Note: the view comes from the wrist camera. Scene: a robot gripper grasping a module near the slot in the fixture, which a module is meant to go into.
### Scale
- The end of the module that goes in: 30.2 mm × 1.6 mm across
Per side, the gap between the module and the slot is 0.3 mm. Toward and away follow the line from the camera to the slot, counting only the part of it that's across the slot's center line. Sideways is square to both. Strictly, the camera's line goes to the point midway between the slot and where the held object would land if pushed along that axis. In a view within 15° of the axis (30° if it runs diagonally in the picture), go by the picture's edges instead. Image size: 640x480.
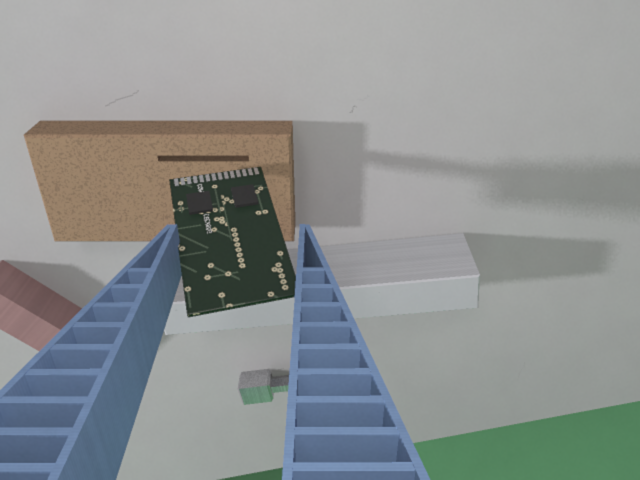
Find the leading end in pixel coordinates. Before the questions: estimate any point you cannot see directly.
[215, 174]

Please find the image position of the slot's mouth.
[203, 158]

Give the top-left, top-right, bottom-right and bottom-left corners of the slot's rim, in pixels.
[157, 155], [248, 155], [249, 161], [158, 161]

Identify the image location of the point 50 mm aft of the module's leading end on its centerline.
[241, 287]

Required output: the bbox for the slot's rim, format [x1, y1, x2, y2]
[157, 155, 249, 161]

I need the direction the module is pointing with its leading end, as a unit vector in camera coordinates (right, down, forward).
[-0.26, -0.69, 0.68]

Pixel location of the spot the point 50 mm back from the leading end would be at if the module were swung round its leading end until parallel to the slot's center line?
[185, 259]

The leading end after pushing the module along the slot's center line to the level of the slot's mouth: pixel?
[219, 164]

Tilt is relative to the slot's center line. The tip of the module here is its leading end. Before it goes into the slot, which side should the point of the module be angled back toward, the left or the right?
It should be angled back toward the right.

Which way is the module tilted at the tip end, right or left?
Left

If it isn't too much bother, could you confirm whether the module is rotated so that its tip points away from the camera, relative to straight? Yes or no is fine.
No
